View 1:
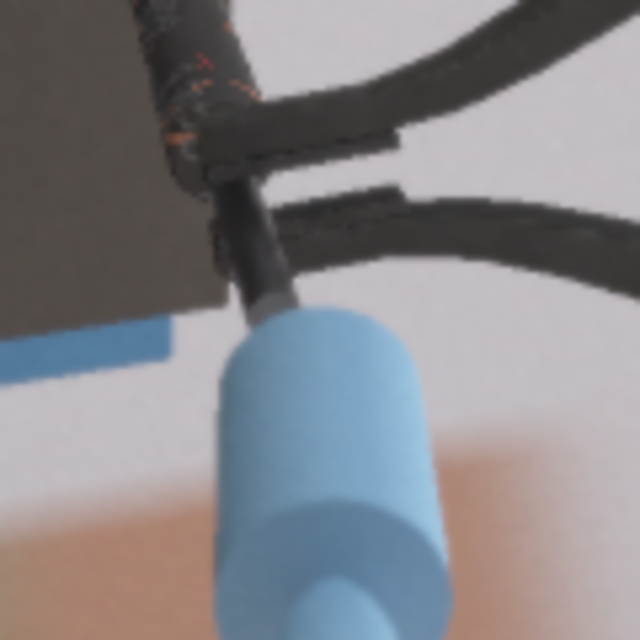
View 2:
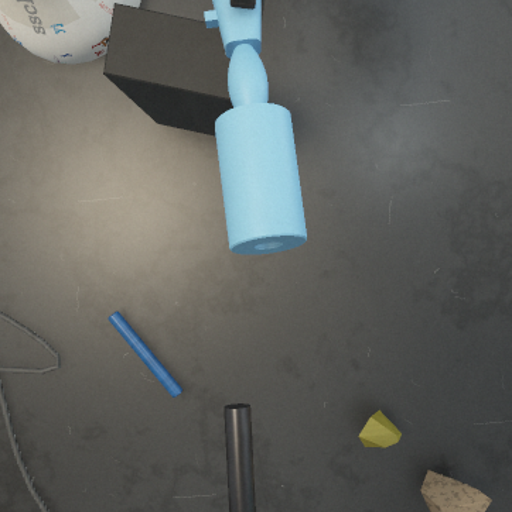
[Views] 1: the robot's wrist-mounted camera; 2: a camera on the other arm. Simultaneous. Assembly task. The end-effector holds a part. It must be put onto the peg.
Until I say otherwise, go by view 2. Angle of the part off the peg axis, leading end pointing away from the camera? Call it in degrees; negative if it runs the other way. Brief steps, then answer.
If it were straight, the part would be seen about 96° from end-on
It's seen about 103° from end-on
Its back end leans 103 - 96 = 7° further from the camera, so its leading end points nearer to the camera
=> -7
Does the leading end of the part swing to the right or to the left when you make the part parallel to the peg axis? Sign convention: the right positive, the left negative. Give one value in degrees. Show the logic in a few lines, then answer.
Leading end at (268, 245)
30 mm back along its center line: (249, 96)
If it were straight, that would be at (260, 86)
The difference has a component of 11.5 px to the left
At about 5.21 px/mm, that's 11.5 / 5.21 = 2.2 mm
Its back end leans asin(2.2 / 30) = 4° that way, so its leading end points to the right
=> -4
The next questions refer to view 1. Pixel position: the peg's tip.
(275, 320)
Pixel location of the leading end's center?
(319, 395)
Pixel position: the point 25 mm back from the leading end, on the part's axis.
(333, 607)
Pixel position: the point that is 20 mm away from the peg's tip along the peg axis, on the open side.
(307, 423)
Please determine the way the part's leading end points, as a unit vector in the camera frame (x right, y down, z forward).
[-0.06, -0.30, 0.95]
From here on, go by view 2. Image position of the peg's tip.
(237, 406)
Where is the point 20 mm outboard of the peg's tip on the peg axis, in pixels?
(231, 302)
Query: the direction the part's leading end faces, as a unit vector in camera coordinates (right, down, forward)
[0.12, 0.99, -0.08]
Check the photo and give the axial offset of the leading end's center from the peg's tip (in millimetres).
30.5 mm
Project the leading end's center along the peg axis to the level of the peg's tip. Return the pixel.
(276, 404)
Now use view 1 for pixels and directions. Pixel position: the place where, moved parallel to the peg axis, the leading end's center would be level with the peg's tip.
(268, 241)
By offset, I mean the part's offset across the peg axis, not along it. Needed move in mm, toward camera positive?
-7.4 mm
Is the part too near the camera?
Yes
